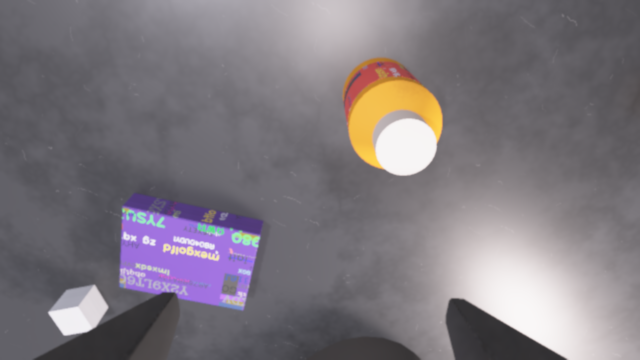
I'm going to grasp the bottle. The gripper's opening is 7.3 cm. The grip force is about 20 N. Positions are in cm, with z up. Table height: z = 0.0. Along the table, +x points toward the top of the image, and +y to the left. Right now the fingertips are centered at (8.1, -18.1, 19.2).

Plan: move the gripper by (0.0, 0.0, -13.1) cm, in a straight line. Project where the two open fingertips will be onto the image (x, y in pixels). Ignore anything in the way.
(252, 136) and (381, 140)

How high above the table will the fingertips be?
6.1 cm

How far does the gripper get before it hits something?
About 9.2 cm
